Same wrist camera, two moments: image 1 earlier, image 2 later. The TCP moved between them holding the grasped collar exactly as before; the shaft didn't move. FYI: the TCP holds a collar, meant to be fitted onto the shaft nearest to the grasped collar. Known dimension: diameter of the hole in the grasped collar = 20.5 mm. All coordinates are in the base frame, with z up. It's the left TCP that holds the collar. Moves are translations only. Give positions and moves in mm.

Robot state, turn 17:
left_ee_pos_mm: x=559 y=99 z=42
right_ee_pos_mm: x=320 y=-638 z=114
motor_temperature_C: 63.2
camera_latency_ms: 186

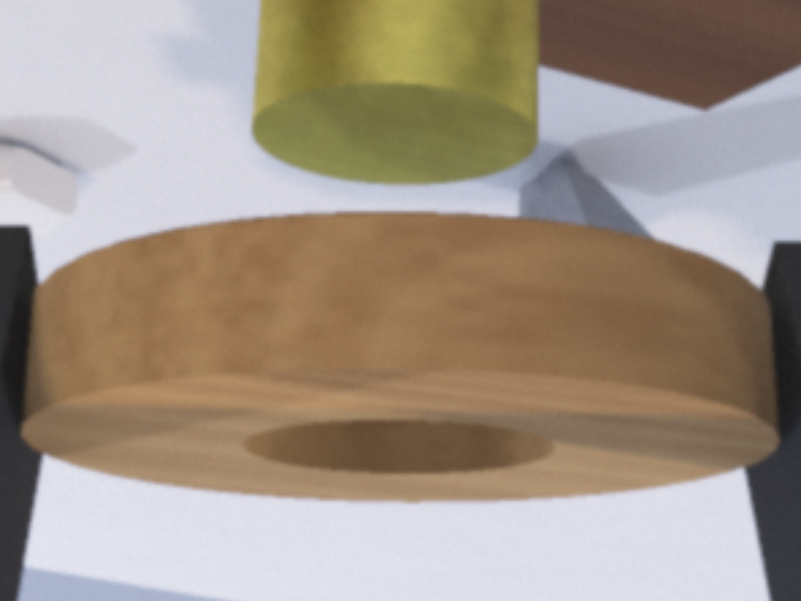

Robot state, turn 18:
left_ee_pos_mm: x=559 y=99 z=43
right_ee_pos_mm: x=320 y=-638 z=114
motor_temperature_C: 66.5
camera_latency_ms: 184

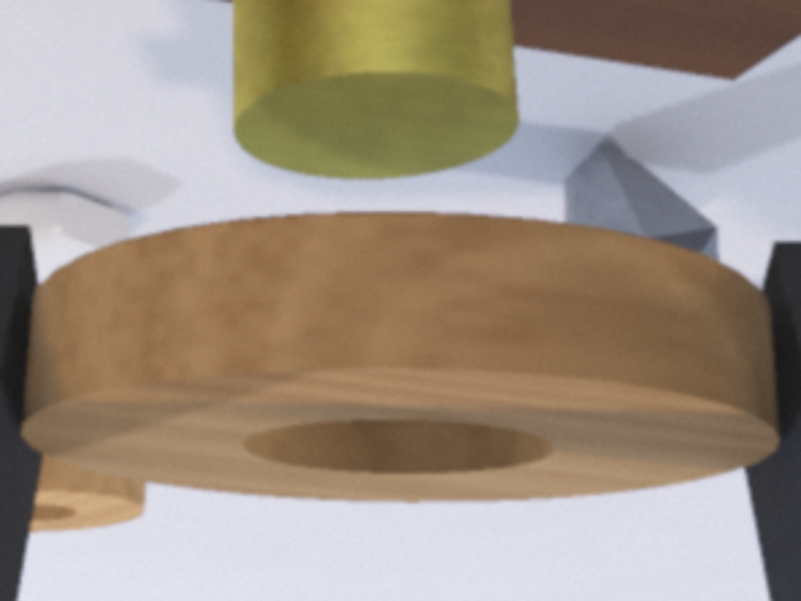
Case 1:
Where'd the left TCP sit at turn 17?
x=559 y=99 z=42
